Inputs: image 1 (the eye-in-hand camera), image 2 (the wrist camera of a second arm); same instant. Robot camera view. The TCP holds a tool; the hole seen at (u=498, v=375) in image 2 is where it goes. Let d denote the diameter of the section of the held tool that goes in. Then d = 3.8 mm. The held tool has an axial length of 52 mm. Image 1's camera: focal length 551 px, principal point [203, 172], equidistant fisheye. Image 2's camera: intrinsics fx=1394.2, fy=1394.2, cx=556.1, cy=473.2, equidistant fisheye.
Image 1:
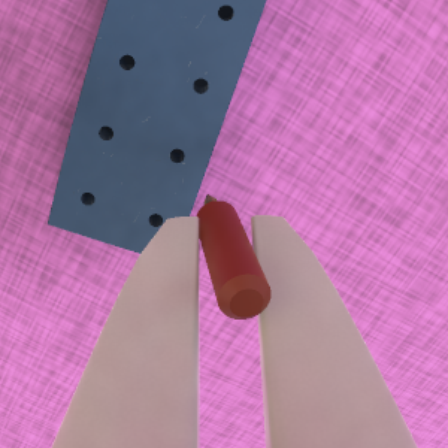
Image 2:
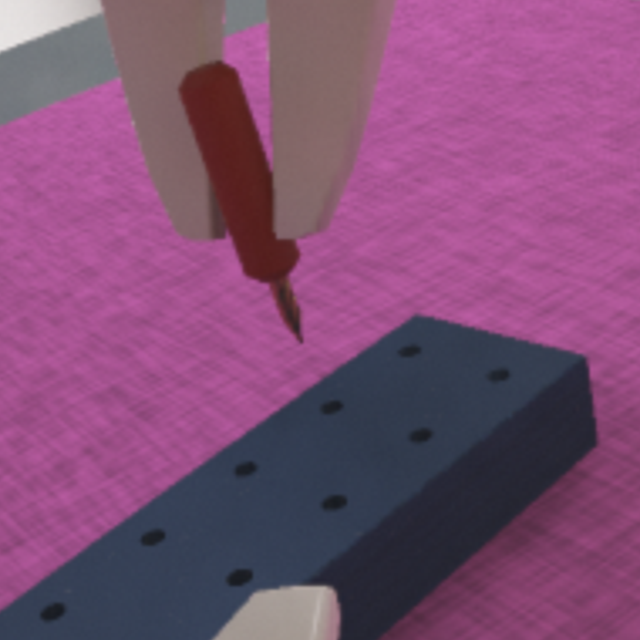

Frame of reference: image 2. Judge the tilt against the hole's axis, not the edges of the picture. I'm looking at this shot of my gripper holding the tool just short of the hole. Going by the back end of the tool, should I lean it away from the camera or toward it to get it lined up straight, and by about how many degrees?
Toward the camera, 5°

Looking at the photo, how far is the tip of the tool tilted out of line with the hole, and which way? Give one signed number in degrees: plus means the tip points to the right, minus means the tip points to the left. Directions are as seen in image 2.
6°

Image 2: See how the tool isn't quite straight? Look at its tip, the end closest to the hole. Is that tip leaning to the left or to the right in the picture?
Right

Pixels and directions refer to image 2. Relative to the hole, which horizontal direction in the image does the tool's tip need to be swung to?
Left

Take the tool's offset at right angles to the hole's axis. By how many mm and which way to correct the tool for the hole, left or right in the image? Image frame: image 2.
32.9 mm right

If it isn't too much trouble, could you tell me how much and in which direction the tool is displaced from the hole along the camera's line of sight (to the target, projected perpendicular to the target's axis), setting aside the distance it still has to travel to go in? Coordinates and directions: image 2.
13.1 mm away from the camera
